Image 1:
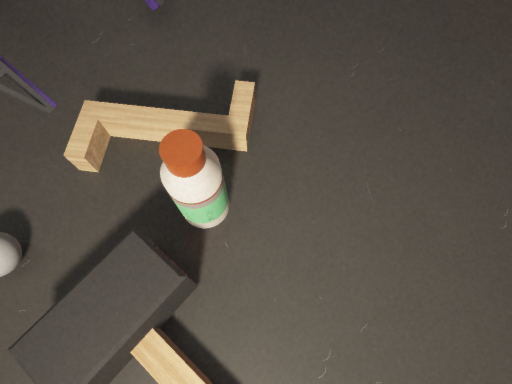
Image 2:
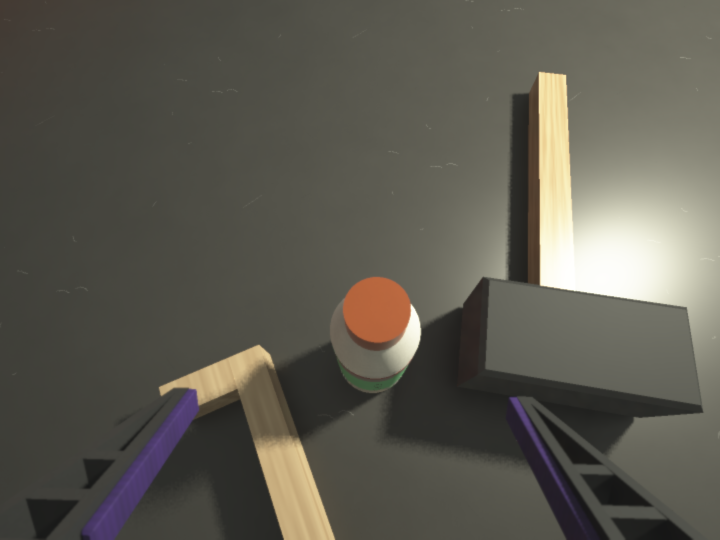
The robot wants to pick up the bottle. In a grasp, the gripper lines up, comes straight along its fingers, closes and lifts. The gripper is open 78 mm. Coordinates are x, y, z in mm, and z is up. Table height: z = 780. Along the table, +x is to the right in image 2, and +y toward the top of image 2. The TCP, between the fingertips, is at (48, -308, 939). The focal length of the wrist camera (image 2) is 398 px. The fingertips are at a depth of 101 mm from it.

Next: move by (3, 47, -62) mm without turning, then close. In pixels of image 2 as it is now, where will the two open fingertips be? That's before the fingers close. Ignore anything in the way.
(274, 302) and (450, 306)

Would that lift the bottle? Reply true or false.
true
